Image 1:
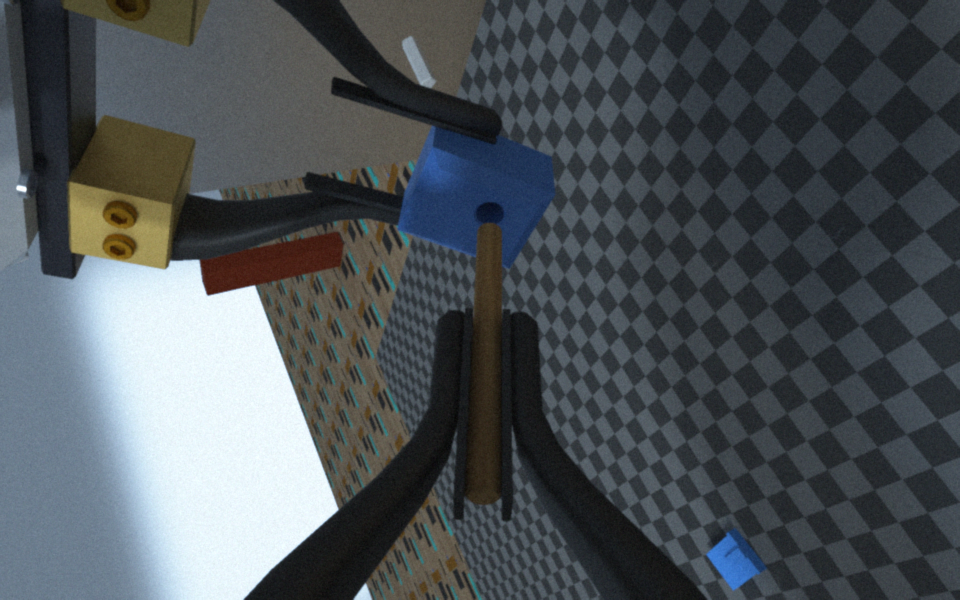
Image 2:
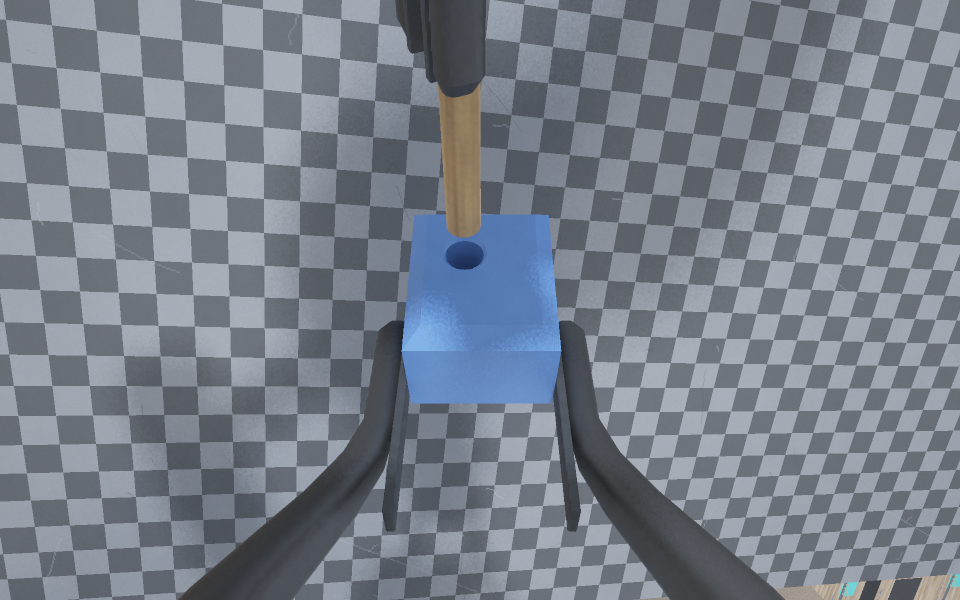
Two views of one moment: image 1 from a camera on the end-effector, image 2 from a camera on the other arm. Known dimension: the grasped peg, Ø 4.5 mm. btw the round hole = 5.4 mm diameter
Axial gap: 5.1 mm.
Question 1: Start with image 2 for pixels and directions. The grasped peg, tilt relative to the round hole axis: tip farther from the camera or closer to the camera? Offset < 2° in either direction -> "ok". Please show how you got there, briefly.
Tip at (463,227)
10 mm back along its center line: (461,168)
If it were straight, that would be at (461,168)
The difference has a component of 0.0 px closer to the camera
At about 5.46 px/mm, that's 0.0 / 5.46 = 0.0 mm
Its rear end leans asin(0.0 / 10) = 0° that way
Answer: ok

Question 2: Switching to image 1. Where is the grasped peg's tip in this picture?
(489,231)

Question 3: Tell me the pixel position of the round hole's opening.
(490,215)

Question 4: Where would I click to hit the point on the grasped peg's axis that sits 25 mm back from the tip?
(487,329)

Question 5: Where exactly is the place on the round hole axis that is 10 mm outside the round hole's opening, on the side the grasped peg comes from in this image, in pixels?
(489,248)

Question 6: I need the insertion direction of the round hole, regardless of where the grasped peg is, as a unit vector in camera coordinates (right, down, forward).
[0.02, -0.69, 0.72]

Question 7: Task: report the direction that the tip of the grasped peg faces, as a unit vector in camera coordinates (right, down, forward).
[0.02, -0.69, 0.72]

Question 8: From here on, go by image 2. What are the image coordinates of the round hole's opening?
(464,253)

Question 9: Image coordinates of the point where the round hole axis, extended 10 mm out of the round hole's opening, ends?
(462,199)

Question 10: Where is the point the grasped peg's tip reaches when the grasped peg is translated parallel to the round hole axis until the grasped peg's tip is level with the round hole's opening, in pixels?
(464,253)

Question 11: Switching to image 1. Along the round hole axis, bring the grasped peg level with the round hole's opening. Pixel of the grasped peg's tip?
(490,215)
